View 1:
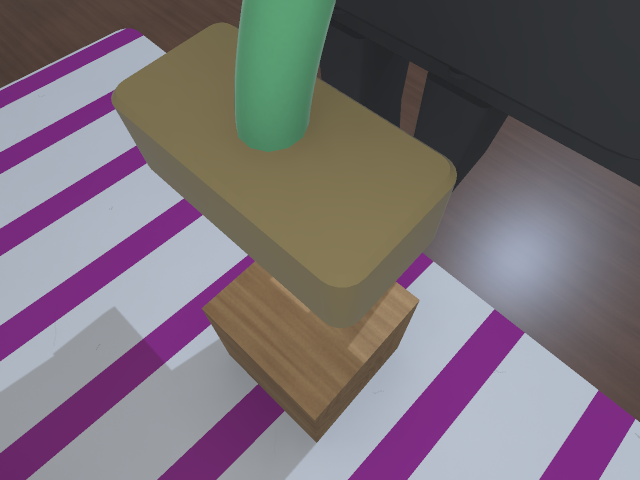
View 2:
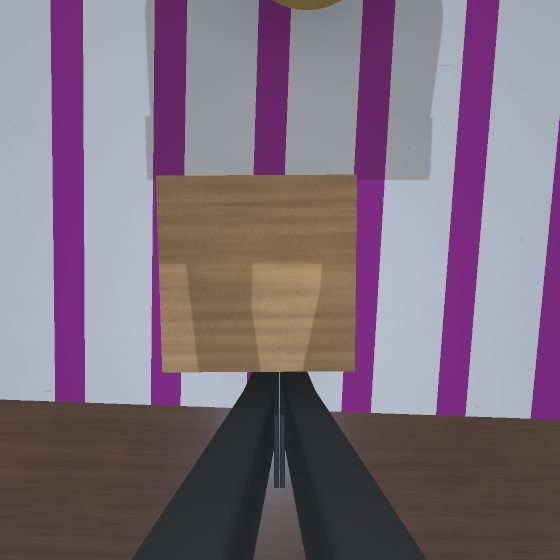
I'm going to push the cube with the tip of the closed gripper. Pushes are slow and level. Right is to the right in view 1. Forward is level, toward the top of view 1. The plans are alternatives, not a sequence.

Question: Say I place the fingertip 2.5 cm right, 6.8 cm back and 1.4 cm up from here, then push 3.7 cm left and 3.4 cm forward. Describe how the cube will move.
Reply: It slides, and turns counterclockwise by about 20° (seen from above).

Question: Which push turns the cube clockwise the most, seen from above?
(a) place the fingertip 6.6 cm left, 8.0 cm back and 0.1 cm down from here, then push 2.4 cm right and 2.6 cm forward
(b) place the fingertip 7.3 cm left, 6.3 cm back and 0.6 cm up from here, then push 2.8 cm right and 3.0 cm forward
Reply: (b)

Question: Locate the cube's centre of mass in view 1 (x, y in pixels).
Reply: (312, 330)

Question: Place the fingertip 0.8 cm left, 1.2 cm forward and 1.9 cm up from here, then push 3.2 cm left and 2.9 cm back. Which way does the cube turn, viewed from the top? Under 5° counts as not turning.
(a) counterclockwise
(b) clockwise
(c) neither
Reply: a

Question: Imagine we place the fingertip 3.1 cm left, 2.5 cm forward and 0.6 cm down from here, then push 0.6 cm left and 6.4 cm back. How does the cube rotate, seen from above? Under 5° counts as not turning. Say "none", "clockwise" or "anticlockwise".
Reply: anticlockwise
